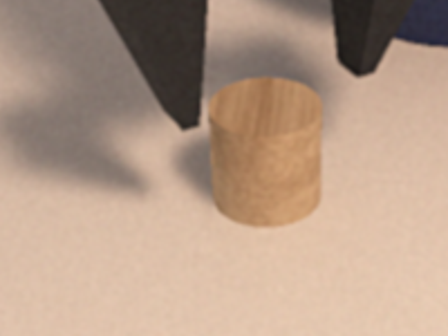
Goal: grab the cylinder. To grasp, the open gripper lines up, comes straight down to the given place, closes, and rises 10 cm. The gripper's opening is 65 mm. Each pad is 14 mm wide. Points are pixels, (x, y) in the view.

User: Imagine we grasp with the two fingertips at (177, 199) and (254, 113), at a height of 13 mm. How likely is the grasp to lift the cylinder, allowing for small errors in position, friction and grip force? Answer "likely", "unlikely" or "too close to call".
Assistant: too close to call
